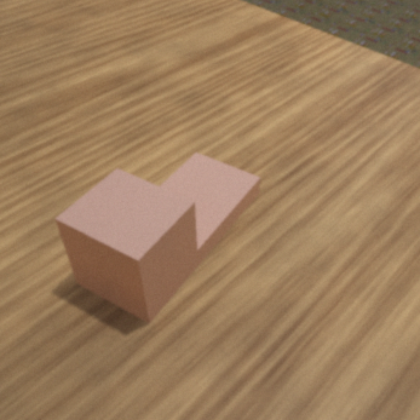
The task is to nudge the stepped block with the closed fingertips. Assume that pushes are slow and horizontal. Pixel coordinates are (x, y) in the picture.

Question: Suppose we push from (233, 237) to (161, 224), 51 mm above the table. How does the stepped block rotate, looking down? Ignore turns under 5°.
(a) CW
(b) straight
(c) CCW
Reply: a

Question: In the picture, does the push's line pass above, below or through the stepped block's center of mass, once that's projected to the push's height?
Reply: Below it

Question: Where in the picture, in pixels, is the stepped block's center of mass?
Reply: (155, 230)
